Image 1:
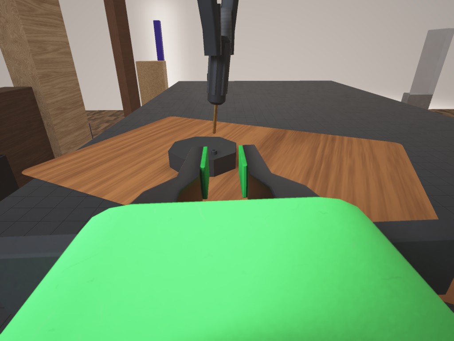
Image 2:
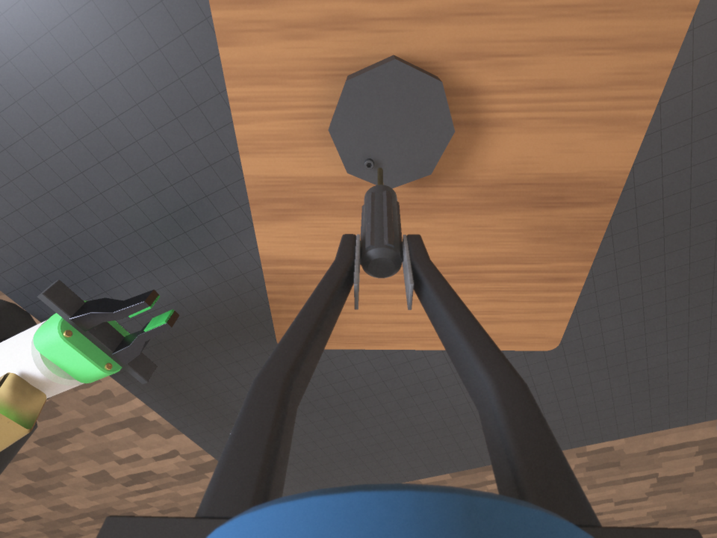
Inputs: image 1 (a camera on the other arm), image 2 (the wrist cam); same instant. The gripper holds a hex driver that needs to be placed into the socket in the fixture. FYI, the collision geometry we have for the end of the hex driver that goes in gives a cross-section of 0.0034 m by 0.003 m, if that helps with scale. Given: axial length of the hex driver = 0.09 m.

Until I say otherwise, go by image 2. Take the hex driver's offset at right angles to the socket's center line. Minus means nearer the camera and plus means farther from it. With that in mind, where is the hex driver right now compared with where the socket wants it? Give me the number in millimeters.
-3 mm
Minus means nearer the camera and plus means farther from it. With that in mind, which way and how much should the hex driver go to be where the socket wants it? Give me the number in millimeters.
+3 mm
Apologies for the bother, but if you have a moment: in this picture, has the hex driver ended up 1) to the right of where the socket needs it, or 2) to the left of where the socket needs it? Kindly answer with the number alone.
1
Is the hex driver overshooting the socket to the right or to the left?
right
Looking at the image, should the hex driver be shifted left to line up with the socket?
Yes
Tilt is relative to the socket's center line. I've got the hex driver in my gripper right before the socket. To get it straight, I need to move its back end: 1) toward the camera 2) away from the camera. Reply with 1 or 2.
1
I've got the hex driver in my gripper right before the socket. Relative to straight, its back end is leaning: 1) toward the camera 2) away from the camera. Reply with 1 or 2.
2
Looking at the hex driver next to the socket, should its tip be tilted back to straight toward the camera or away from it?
Its tip should be tilted back away from the camera.
